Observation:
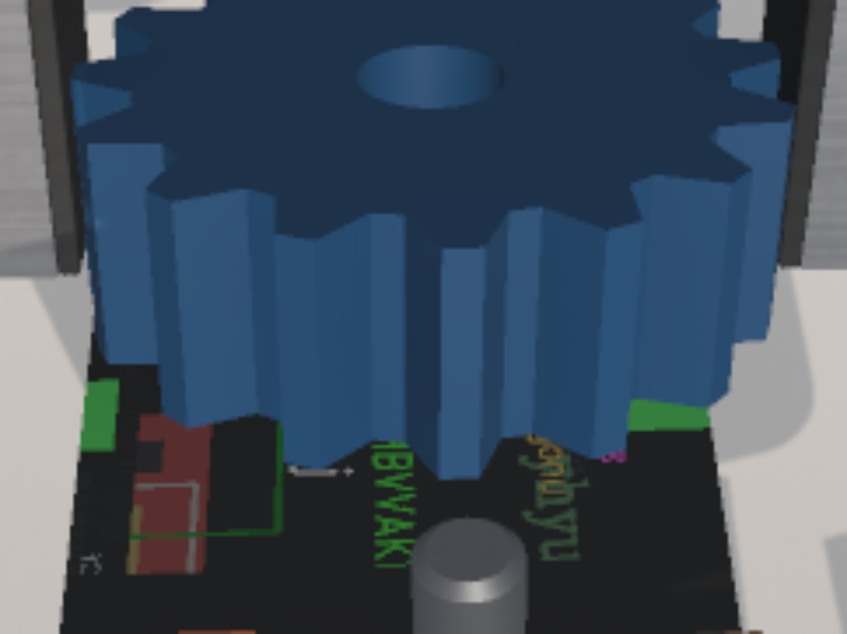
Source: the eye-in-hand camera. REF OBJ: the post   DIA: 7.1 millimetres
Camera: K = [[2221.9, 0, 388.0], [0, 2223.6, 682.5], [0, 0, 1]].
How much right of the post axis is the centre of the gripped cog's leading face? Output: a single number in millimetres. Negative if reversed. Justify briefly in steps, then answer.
Leading end at (429, 290), post at (468, 549)
Gap along the axis ≈ 20.4 mm
Pushed straight on, it lands at (437, 550)
Its miss has a component of 31.2 px left
Scale that way ≈ 16.53 px/mm
Offset = 31.2 / 16.53 = 1.9 mm
Answer: -1.9
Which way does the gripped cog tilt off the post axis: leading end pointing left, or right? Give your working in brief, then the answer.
Leading end at (429, 290)
10 mm back along its center line: (430, 114)
If it were straight, that would be at (424, 135)
The difference has a component of 6.3 px right
At about 19.89 px/mm, that's 6.3 / 19.89 = 0.3 mm
Its tail end leans asin(0.3 / 10) = 2° that way, so its leading end points left
Answer: Left
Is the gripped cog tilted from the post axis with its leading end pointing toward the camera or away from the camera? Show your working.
If it were straight, the gripped cog would be seen about 49° from end-on
It's seen about 61° from end-on
Its tail end leans 61 - 49 = 12° away from the camera, so its leading end points toward the camera
Answer: Toward
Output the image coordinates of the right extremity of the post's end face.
(512, 548)
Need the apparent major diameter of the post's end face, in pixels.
87
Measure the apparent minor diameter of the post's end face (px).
64
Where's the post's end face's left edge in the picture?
(424, 550)
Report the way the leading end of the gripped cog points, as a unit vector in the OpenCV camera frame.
[0.00, 0.78, 0.63]
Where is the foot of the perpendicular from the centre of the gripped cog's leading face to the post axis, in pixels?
(464, 289)
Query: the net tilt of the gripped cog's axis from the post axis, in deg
12
